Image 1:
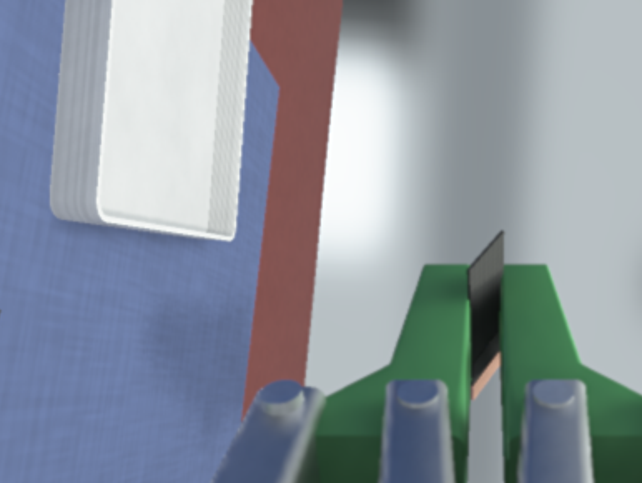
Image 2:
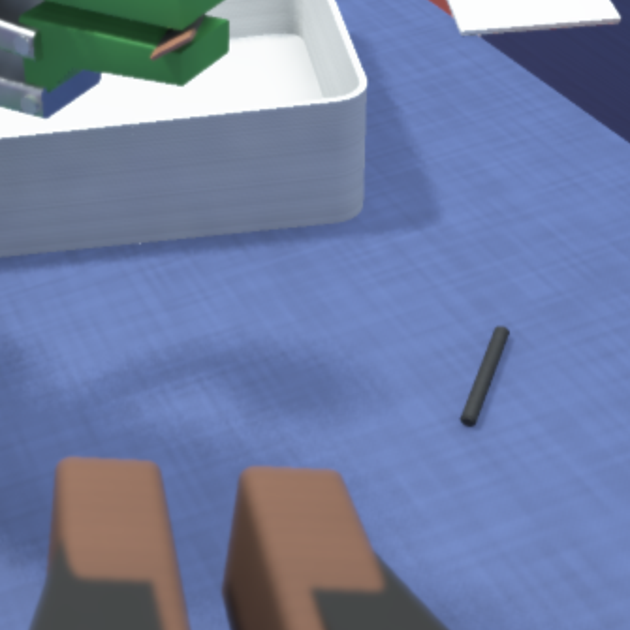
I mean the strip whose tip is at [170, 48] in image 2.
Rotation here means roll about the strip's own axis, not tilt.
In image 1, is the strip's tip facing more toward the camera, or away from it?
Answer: away
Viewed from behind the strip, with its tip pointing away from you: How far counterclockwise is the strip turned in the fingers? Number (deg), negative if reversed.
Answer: -31
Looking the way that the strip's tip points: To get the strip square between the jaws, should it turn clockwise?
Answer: no
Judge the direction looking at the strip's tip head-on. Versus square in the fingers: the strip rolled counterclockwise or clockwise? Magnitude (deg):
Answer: counterclockwise, 31°
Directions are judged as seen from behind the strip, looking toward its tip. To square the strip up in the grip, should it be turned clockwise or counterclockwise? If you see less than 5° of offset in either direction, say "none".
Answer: counterclockwise
